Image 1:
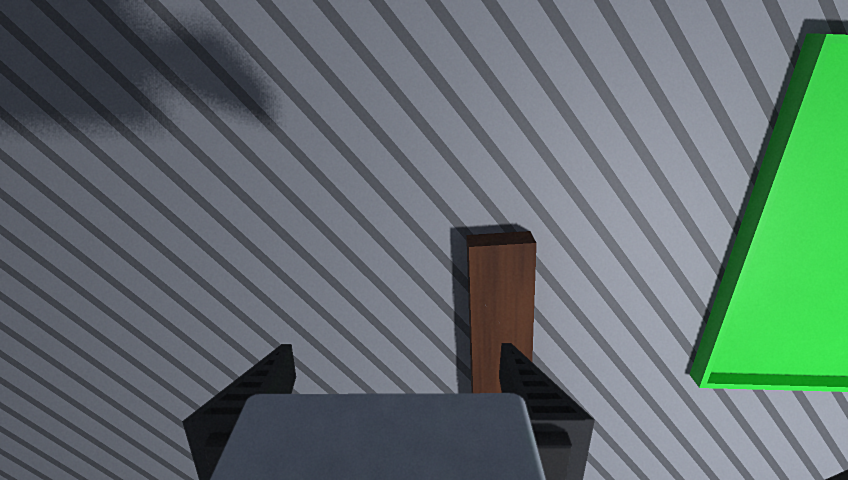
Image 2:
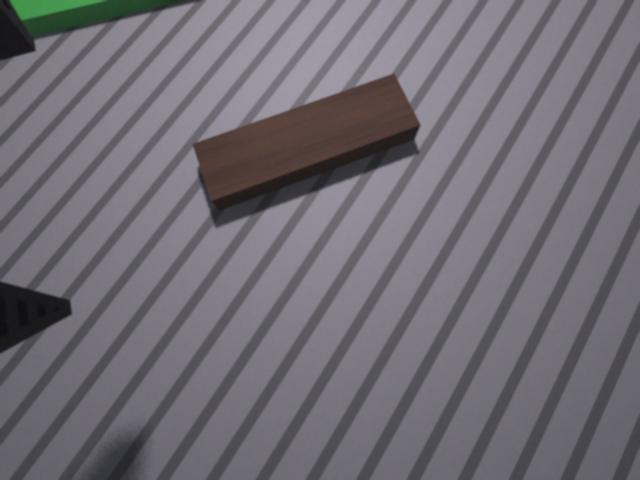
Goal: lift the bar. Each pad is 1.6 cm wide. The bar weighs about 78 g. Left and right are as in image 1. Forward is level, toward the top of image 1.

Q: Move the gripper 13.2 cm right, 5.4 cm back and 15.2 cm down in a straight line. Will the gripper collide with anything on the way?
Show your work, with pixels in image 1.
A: Path of the gripper's tip: (397, 360) to (592, 282)
Height above the table: 15.8 cm to 0.6 cm
After 19.2 cm, a finger hits the bar at (523, 276).
Answer: Yes
